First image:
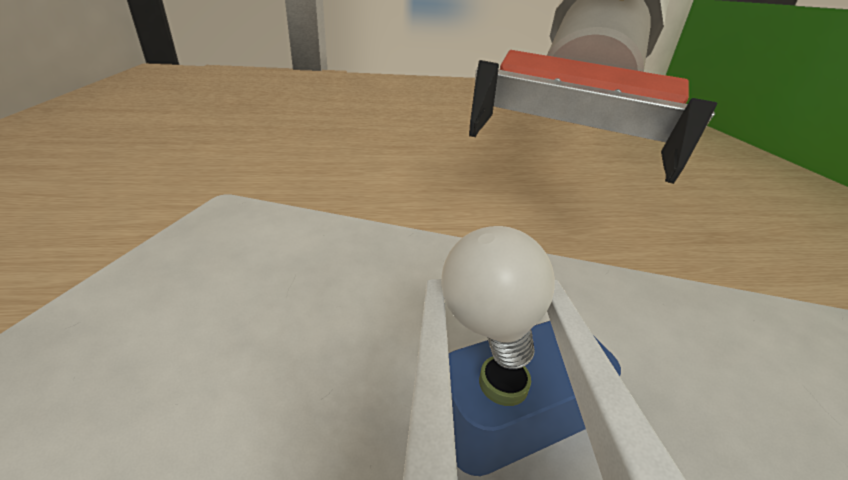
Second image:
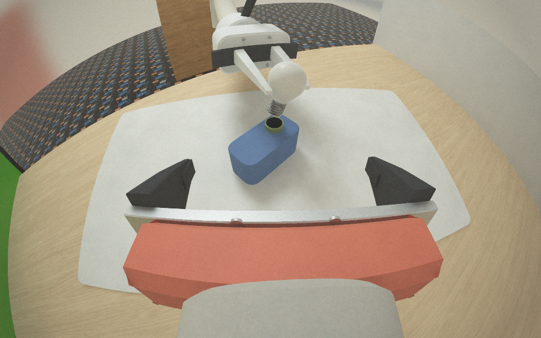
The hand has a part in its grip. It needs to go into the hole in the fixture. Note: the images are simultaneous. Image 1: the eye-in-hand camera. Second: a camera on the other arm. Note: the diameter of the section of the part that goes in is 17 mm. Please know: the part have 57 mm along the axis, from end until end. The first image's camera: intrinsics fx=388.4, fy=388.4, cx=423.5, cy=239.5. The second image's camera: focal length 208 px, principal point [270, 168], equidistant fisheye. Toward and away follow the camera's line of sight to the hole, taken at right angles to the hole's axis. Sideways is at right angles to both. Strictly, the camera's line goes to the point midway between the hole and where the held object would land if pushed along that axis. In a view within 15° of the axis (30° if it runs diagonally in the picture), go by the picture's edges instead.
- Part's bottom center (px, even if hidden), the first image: [513, 351]
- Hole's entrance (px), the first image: [506, 374]
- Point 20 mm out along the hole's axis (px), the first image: [515, 341]
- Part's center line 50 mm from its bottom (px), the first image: [490, 256]
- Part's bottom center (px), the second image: [274, 112]
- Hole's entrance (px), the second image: [274, 122]
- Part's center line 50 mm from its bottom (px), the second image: [291, 70]
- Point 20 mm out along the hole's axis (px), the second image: [274, 108]
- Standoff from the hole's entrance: 14.2 mm
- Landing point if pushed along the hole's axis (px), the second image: [273, 122]
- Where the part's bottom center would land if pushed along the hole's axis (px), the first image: [506, 374]
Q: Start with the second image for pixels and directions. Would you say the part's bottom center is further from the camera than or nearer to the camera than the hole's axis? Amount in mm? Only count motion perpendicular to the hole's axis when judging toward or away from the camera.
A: Nearer, 0.2 mm
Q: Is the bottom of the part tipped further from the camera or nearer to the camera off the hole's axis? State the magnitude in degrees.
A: Nearer, 11°
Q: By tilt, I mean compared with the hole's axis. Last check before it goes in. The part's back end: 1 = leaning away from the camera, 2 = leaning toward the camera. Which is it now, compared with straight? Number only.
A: 1
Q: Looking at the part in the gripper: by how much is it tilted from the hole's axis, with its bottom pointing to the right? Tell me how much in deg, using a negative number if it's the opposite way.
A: -17
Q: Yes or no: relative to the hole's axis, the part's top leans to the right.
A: Yes
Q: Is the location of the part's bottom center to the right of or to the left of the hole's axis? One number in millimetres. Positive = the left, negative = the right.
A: +0.2
